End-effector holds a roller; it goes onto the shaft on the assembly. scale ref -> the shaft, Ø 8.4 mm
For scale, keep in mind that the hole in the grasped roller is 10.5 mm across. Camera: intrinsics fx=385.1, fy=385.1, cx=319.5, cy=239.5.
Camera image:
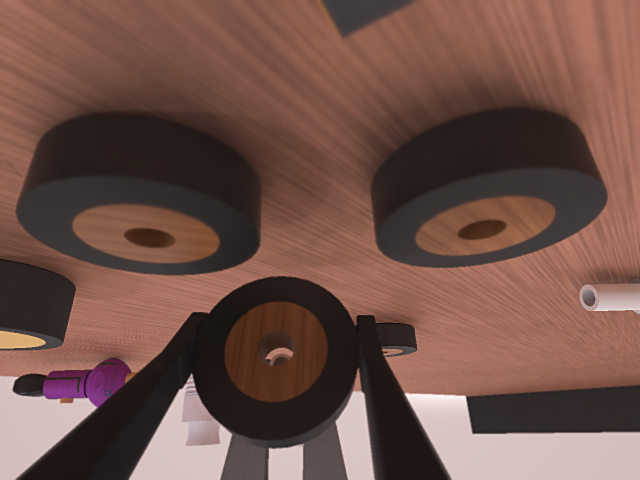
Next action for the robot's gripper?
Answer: It's lined up and straight, so push it straight on.
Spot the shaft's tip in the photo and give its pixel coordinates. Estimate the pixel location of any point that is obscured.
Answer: (281, 364)
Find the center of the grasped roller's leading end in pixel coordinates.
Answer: (280, 364)
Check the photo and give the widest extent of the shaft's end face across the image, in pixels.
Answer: 17 px
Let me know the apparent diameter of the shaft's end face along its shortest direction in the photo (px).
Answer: 16 px
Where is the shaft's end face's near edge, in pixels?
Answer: (283, 372)
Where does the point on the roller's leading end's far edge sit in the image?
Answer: (262, 300)
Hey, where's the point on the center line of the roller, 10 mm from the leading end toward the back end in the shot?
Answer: (277, 352)
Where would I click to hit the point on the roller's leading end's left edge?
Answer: (205, 390)
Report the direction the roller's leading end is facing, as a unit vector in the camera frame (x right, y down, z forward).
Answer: [0.01, 0.59, 0.81]
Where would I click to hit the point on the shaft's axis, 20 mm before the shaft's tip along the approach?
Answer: (274, 340)
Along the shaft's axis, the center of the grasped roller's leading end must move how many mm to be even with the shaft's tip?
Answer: 1 mm
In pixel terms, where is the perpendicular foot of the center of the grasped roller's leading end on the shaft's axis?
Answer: (280, 363)
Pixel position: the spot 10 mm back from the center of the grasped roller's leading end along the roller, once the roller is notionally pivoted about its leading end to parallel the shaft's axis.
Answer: (277, 352)
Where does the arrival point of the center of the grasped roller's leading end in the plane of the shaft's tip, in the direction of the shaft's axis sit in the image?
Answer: (281, 365)
